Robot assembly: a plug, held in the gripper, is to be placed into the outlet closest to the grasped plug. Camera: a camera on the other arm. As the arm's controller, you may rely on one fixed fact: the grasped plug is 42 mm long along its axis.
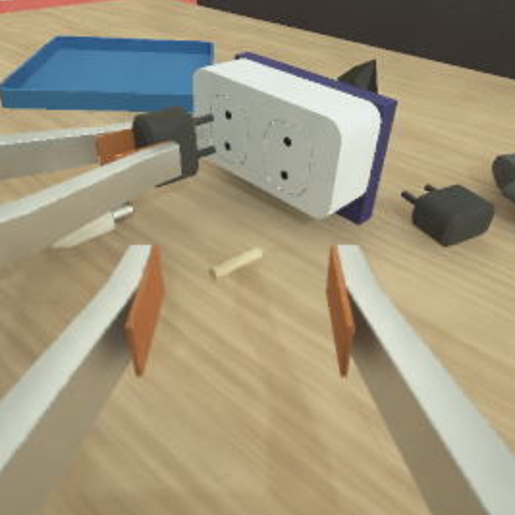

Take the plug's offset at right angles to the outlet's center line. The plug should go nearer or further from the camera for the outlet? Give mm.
Nearer, 2.9 mm.
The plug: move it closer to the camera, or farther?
Closer
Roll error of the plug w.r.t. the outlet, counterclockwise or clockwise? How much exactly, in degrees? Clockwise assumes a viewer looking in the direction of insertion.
2.9° counterclockwise
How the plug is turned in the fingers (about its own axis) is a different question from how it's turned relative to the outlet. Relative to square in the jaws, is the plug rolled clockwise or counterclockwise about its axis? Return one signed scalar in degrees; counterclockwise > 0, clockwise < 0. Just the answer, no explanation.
2.9
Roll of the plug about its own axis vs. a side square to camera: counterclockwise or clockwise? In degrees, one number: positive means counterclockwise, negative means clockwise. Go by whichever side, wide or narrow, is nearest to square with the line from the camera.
-26.4
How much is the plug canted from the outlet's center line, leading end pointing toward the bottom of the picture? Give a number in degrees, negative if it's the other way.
3.1
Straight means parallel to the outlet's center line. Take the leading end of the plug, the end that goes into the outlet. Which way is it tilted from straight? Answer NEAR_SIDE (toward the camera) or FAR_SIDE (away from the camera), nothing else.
NEAR_SIDE
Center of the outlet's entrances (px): (228, 131)
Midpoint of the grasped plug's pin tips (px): (213, 133)
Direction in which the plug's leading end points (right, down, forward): [0.80, -0.33, 0.51]
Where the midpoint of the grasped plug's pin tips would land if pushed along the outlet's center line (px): (224, 129)
